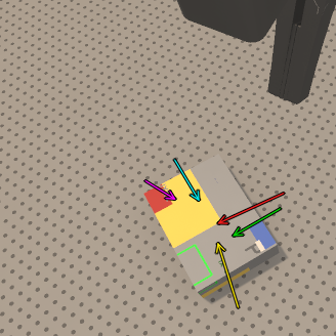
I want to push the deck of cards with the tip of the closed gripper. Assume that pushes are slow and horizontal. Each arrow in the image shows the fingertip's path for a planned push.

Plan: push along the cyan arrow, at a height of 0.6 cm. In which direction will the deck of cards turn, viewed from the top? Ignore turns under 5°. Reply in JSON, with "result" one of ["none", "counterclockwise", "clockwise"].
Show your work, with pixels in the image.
The push goes from [174, 159] to [198, 199].
In the image, it goes mostly down.
The center of mass is at [211, 223].
The push's line passes through the center of mass.
Pushing down, through the center of mass, slides it with almost no turn.
Answer: {"result": "none"}
